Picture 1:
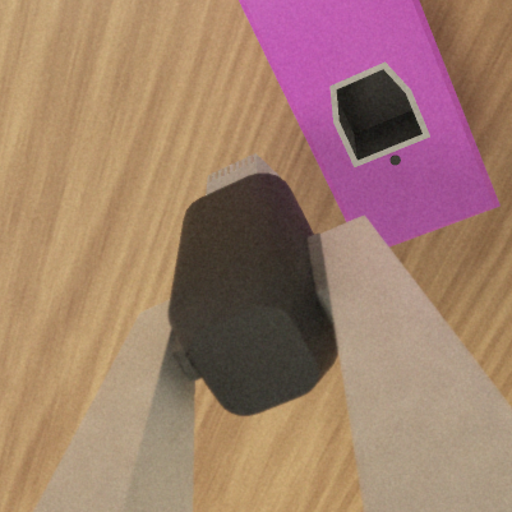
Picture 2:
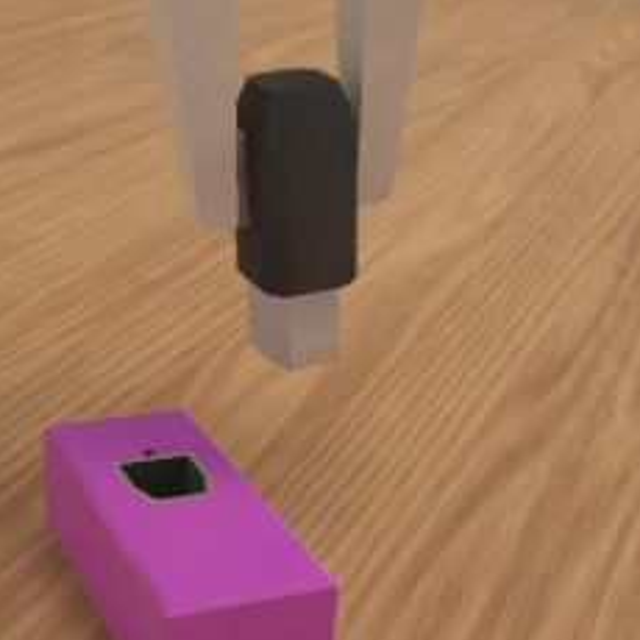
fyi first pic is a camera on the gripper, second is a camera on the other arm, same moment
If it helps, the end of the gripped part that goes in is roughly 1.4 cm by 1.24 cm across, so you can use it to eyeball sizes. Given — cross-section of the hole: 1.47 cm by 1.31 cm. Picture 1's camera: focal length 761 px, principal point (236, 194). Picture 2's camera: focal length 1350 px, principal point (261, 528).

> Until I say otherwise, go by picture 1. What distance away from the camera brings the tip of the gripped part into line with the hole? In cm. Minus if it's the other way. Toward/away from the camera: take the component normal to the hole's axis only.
-0.67

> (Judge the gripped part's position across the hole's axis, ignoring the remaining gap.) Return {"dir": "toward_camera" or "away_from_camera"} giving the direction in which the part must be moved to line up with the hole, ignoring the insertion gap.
{"dir": "toward_camera"}

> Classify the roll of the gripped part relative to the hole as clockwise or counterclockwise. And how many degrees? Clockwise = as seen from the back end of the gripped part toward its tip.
0.0 degrees

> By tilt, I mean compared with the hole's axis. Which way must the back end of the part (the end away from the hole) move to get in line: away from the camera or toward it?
Away from the camera

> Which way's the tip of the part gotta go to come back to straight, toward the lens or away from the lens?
Toward

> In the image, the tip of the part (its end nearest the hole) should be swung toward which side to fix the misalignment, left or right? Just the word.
right

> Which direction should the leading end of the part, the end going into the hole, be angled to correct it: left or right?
right
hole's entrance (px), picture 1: (374, 114)
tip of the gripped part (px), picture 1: (250, 199)
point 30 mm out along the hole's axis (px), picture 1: (389, 180)
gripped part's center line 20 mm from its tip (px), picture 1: (252, 254)
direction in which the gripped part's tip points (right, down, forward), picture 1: [0.01, -0.39, 0.92]
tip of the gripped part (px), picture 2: (298, 352)
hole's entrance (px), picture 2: (167, 477)
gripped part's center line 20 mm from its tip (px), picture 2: (295, 240)
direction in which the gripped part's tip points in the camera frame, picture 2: [0.04, 0.85, 0.52]
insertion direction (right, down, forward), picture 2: [-0.05, 0.87, 0.49]
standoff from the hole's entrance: 2.23 cm
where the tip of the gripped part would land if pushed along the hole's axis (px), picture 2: (290, 467)
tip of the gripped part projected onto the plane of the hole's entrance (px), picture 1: (259, 148)
